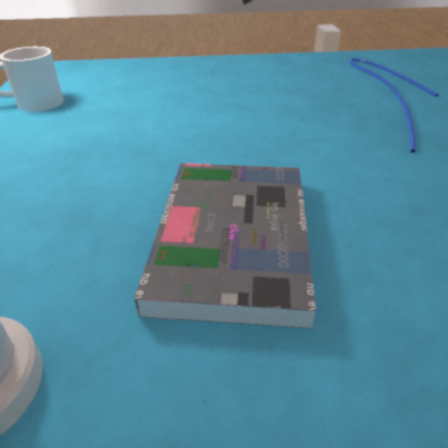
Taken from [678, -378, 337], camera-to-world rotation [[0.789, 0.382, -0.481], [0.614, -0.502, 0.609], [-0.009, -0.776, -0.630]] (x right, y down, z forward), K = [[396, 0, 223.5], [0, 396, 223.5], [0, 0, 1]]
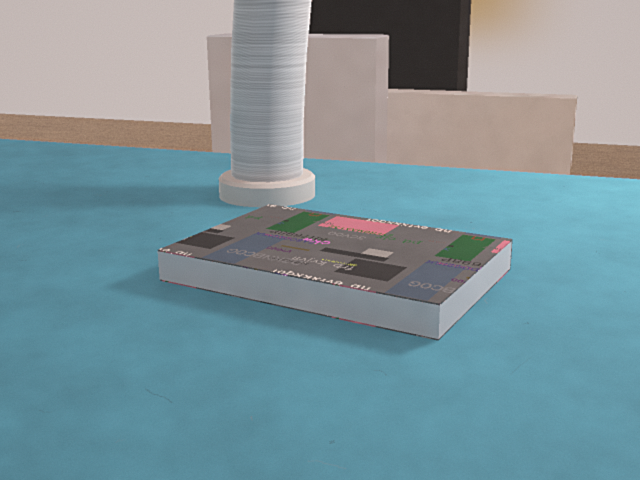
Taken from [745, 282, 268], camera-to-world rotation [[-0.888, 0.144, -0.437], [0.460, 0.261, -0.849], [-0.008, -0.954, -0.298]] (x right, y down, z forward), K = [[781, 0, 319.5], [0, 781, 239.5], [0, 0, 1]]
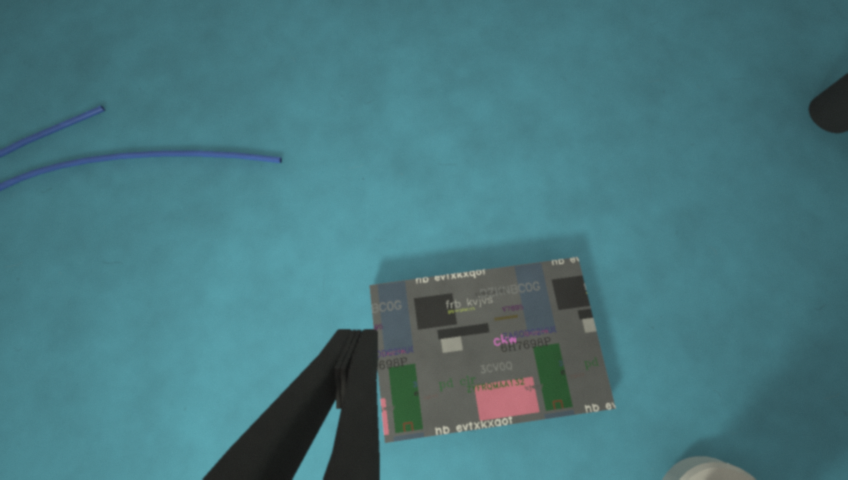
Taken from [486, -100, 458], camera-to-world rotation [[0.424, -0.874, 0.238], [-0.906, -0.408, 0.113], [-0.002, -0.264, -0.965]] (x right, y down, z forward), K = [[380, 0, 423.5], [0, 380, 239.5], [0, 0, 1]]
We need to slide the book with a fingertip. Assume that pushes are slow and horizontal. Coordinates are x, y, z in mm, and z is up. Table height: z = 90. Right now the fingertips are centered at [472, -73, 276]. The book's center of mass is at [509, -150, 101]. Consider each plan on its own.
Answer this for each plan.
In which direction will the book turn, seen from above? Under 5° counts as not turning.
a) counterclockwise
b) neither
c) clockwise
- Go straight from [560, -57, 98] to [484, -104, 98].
a
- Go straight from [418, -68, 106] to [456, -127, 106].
a
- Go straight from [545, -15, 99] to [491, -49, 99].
a
